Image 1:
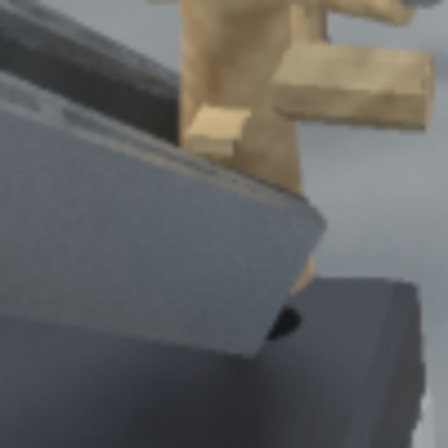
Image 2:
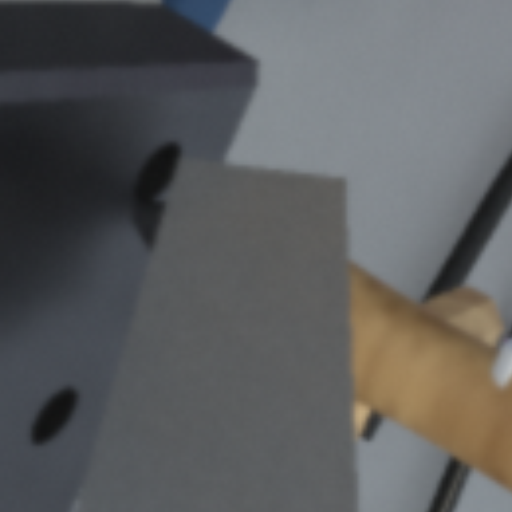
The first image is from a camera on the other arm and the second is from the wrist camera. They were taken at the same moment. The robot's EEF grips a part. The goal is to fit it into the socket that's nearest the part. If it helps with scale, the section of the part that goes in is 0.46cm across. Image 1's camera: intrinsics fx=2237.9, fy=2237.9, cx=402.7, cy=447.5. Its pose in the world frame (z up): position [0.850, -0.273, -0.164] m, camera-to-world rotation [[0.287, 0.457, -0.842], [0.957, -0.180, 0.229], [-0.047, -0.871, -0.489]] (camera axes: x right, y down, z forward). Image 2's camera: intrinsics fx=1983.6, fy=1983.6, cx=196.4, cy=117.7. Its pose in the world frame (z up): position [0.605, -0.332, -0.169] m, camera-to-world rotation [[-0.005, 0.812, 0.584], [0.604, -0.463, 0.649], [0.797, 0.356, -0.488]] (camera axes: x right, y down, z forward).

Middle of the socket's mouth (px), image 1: (268, 322)
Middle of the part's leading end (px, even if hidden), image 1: (246, 337)
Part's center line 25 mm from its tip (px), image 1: (236, 41)
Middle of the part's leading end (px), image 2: (140, 212)
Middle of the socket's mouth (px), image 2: (158, 172)
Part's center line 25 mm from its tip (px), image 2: (429, 376)
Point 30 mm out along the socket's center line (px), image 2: (491, 389)
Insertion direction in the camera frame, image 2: [-0.76, -0.47, 0.45]
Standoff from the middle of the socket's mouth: 0.05 cm
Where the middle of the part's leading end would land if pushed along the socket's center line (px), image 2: (135, 208)
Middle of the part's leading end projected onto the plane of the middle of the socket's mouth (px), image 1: (247, 342)
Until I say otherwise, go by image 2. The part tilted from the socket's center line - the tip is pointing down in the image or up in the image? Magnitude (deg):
Down, 4°
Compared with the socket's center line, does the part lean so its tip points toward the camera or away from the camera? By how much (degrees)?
Toward, 3°
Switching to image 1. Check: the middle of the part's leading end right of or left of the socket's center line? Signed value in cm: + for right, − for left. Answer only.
-0.19
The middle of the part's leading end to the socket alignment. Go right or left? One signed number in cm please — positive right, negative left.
+0.19
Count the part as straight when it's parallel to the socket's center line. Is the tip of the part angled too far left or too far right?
Too far left
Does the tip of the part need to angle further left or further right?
Further right
